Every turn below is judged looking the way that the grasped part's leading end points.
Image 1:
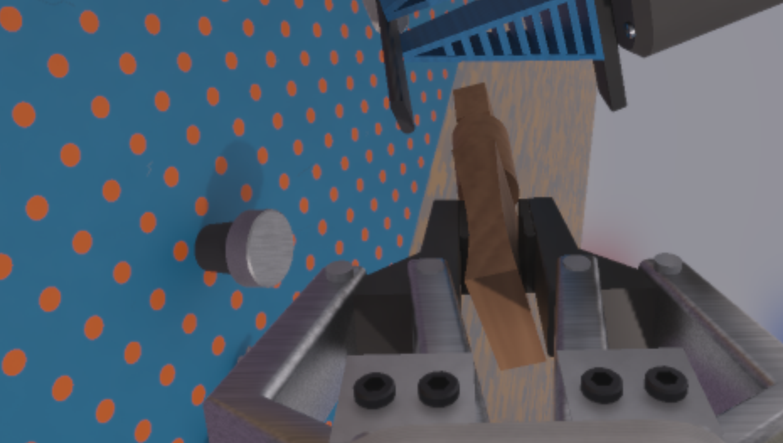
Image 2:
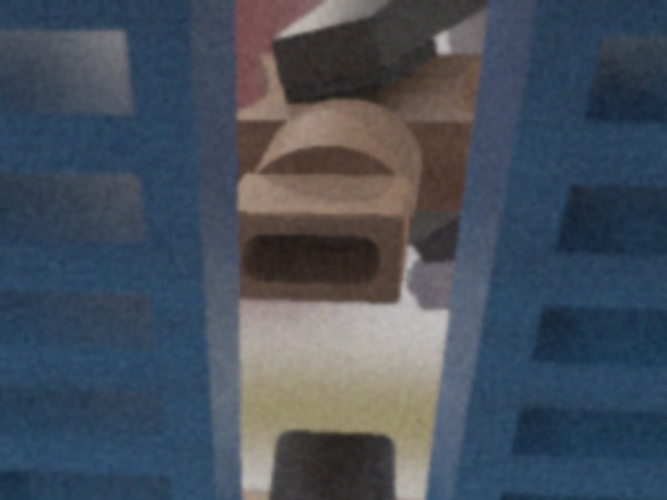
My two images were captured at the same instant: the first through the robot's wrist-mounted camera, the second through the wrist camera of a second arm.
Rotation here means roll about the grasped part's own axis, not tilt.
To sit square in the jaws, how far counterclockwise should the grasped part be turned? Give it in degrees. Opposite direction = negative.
-13

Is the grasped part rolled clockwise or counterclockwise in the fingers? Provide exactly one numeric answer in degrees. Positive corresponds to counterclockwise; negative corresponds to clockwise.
+13

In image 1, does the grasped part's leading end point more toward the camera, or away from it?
Away
